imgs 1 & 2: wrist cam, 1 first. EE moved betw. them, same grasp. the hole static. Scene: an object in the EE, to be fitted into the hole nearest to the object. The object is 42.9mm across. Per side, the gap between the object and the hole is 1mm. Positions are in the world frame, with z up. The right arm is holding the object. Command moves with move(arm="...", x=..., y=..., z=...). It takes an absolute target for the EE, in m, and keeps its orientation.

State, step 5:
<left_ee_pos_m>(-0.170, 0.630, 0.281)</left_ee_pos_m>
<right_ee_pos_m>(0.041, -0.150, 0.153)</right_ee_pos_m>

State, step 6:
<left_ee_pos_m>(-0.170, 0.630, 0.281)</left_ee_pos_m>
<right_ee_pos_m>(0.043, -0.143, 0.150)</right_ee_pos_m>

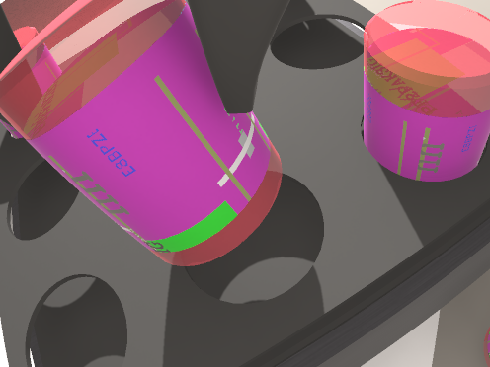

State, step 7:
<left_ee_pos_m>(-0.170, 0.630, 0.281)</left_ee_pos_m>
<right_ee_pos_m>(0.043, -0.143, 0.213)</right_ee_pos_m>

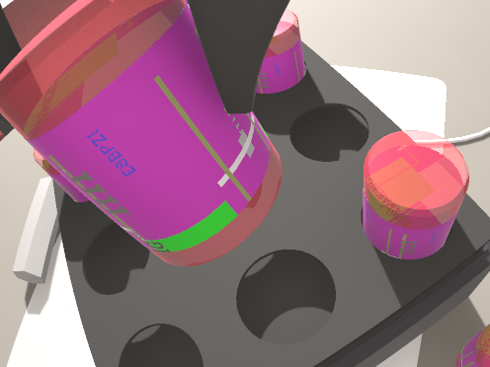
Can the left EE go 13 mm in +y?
move(arm="left", x=-0.170, y=0.643, z=0.281)
